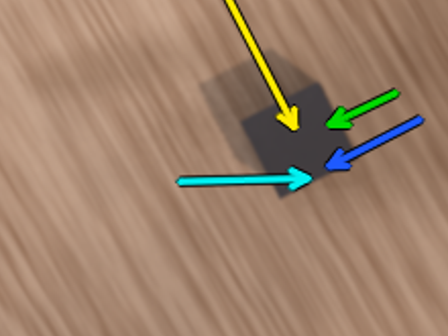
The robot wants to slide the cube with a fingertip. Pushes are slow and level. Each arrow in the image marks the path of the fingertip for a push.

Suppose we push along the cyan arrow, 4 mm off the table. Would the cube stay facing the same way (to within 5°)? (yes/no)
no
